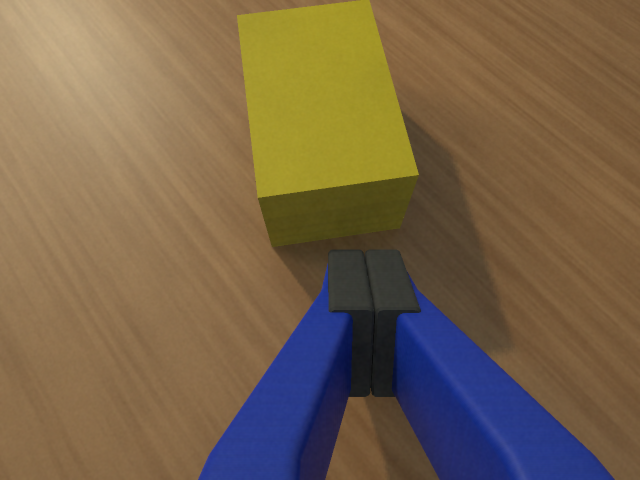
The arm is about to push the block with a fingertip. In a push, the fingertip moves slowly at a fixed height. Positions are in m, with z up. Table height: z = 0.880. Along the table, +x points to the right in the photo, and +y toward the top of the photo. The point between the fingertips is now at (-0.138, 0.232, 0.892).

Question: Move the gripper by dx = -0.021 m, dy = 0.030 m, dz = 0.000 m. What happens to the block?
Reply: It slides, and turns clockwise by about 15° (seen from above).

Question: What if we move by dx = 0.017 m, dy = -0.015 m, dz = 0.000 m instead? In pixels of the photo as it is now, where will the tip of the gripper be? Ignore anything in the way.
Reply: (428, 343)

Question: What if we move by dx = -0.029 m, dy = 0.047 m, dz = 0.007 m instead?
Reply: (261, 131)

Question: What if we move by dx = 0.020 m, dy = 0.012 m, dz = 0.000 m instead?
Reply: (430, 248)
